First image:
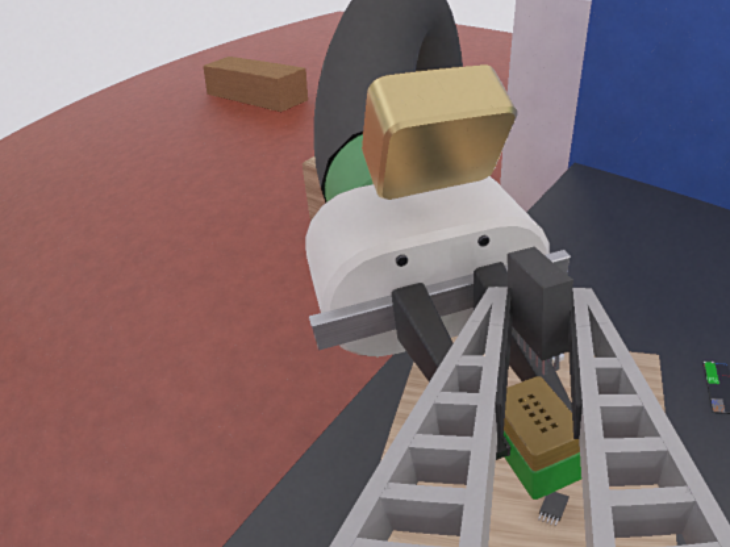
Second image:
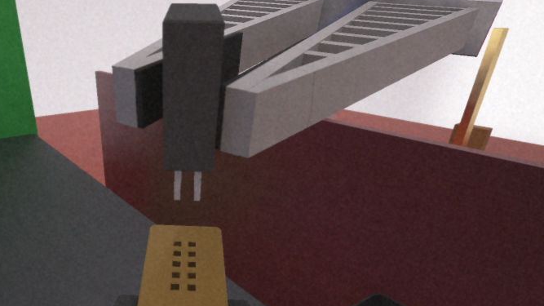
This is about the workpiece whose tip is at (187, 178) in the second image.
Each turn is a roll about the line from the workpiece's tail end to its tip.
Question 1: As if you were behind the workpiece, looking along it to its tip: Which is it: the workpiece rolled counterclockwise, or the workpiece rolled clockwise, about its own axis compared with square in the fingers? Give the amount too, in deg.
Counterclockwise, 30°
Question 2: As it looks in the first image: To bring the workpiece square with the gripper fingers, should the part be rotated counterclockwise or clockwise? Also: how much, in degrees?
Clockwise, 30°
